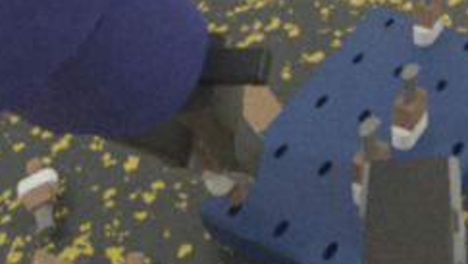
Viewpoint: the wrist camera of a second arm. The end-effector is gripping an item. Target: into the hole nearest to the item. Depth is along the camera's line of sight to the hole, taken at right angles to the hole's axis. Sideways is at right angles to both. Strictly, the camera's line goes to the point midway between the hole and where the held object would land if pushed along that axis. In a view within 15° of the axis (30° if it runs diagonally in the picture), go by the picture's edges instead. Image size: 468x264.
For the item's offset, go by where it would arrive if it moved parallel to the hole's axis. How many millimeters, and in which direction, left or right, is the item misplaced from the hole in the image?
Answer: 3.5 mm, right
